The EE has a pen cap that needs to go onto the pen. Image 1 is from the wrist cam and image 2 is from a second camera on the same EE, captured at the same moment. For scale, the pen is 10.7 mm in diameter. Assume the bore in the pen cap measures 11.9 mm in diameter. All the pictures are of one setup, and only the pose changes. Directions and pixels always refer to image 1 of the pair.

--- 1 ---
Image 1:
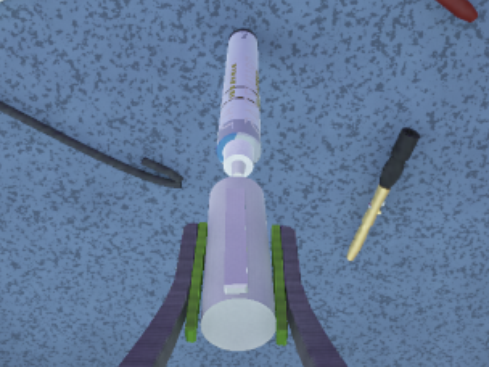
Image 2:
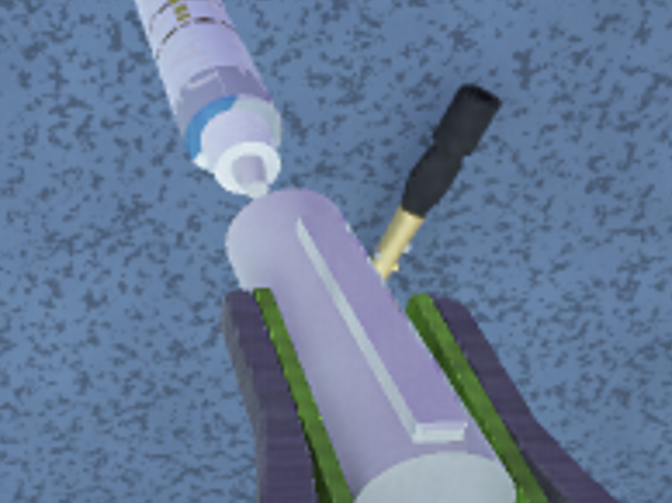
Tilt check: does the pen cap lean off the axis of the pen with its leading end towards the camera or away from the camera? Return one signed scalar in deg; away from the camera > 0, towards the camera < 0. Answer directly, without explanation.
+3.1
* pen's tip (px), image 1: [237, 176]
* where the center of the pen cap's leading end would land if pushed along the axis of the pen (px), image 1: [237, 171]
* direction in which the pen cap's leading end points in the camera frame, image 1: [-0.01, -0.44, 0.90]

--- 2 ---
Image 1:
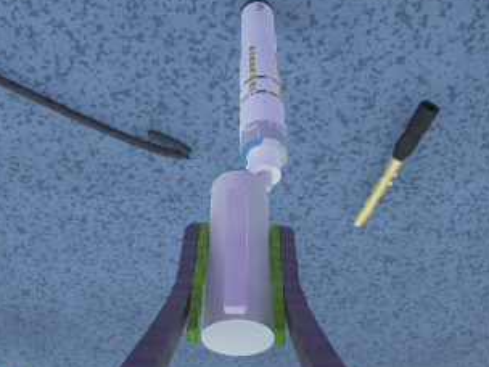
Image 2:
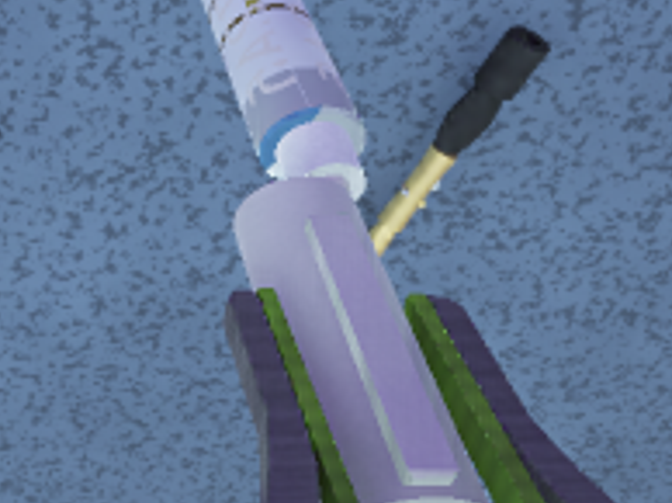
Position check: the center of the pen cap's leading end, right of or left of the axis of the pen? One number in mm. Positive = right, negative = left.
-7.5
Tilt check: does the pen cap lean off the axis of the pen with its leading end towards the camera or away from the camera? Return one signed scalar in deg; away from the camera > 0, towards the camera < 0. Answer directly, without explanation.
0.0
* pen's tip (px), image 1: [265, 189]
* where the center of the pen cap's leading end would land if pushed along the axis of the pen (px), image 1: [239, 184]
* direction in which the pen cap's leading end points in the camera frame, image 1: [0.01, -0.60, 0.80]
